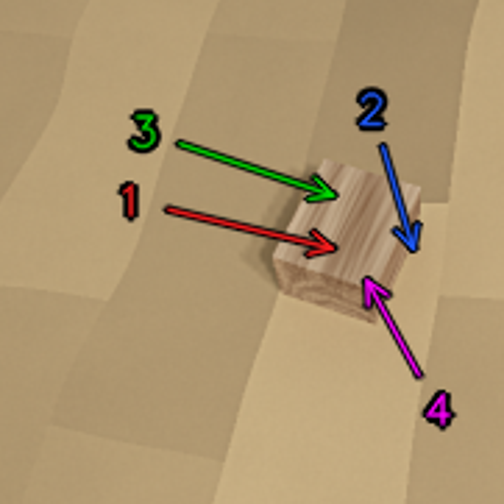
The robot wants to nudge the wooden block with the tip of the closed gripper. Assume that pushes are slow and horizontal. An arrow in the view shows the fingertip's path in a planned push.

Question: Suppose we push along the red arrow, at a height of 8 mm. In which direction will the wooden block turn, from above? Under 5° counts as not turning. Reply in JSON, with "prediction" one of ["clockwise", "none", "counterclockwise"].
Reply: {"prediction": "counterclockwise"}
